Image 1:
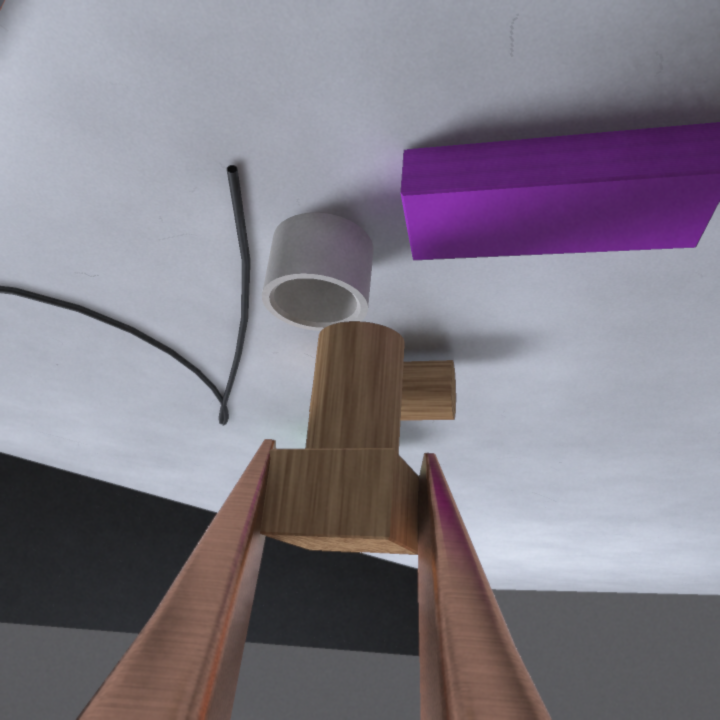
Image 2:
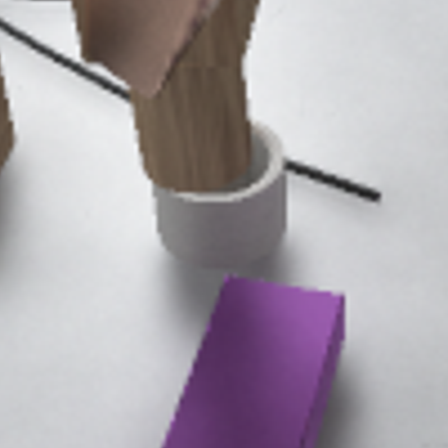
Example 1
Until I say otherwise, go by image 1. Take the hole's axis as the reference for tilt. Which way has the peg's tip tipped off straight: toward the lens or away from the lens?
Toward the lens, by 3°.
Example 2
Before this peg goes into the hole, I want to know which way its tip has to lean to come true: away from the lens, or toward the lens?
Away from the lens
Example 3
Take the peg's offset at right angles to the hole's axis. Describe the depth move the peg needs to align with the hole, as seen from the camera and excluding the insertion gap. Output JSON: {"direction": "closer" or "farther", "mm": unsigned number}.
{"direction": "farther", "mm": 4.8}
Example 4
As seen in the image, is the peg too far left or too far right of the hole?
Too far right
